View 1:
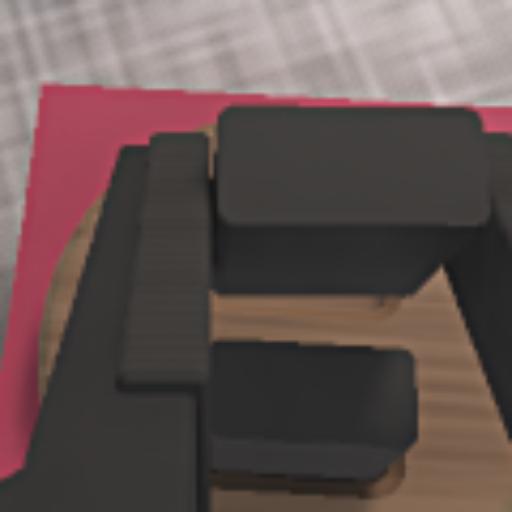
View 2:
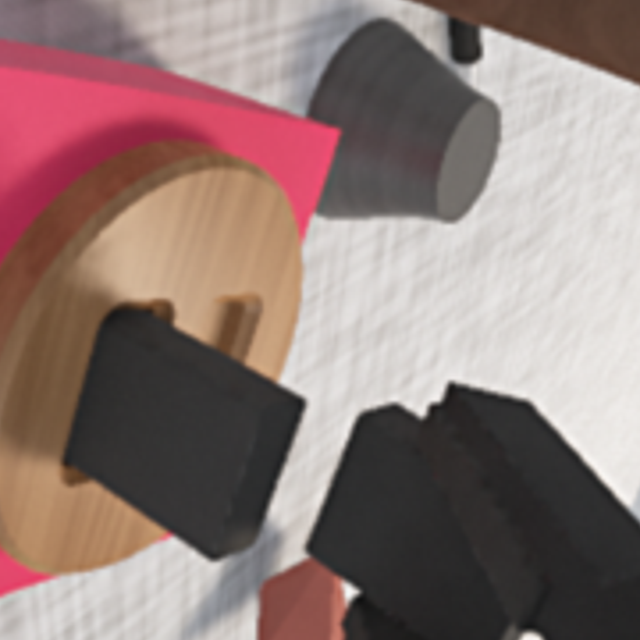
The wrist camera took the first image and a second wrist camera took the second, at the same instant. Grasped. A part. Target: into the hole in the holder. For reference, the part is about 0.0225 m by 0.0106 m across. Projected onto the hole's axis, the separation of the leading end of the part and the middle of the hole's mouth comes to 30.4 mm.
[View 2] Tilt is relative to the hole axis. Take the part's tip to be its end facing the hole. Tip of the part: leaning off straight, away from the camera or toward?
Away

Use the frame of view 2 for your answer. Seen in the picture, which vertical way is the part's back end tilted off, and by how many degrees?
Down, 3°

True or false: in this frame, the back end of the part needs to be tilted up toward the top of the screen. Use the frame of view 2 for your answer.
True

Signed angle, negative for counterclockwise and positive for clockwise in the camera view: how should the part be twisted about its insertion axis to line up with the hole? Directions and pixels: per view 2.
3°

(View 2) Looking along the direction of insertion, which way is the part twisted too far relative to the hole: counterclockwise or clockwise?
counterclockwise

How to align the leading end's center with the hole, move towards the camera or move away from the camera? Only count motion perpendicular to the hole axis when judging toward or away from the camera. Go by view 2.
away
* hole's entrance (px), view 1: [299, 259]
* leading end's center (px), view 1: [313, 248]
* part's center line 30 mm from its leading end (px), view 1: [352, 165]
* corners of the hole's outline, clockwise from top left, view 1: [214, 212], [387, 222], [388, 308], [209, 298]
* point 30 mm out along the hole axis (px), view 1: [319, 182]
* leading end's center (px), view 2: [349, 477]
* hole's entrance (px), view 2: [213, 377]
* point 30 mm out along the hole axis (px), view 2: [372, 469]
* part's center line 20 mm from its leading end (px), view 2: [468, 557]
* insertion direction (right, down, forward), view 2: [-0.72, -0.45, 0.53]
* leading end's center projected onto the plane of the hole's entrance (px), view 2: [182, 379]
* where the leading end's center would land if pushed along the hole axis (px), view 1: [294, 316]
